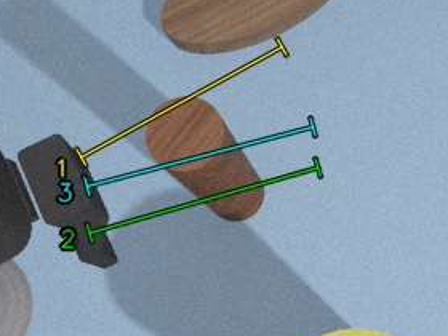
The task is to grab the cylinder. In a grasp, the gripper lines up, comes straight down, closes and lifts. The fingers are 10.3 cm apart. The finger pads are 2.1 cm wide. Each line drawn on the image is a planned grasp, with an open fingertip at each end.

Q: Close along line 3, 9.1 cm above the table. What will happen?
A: It's held firmly, and lifts cleanly.
